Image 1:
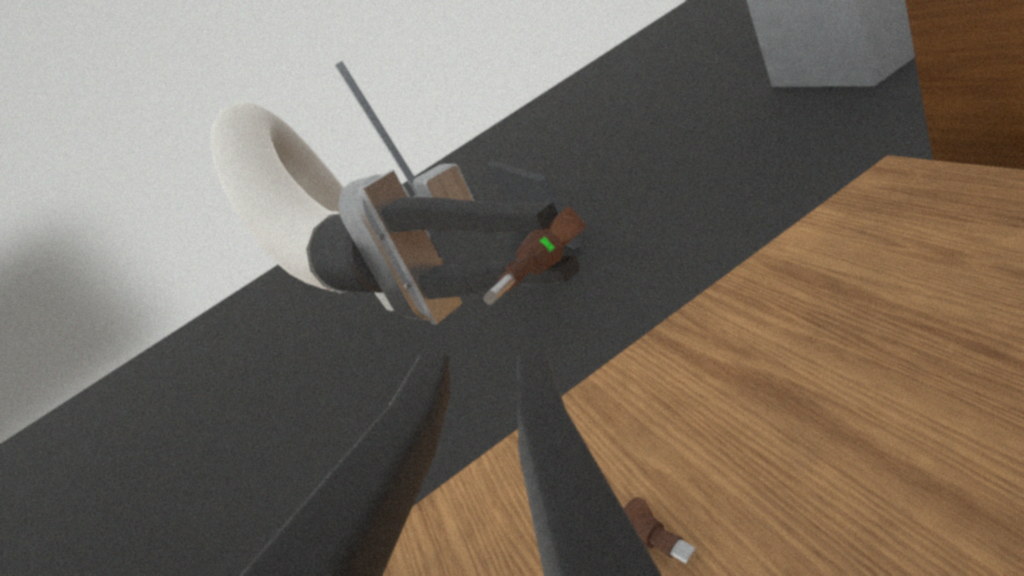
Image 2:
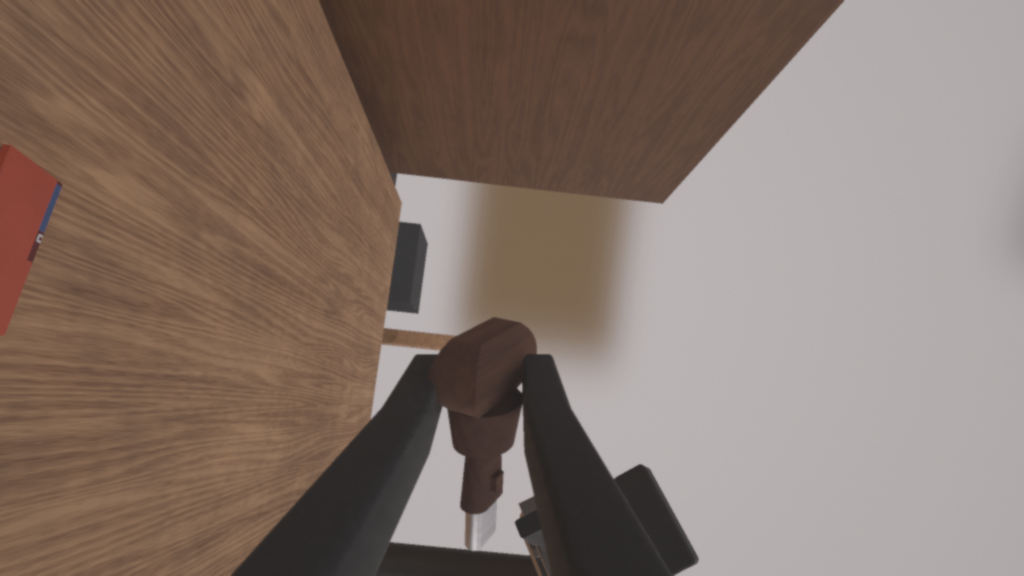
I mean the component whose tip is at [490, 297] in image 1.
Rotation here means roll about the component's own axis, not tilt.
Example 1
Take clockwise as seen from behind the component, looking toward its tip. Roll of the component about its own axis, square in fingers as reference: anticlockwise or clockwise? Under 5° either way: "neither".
Clockwise

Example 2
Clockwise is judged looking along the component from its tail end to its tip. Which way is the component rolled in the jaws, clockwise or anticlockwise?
Clockwise
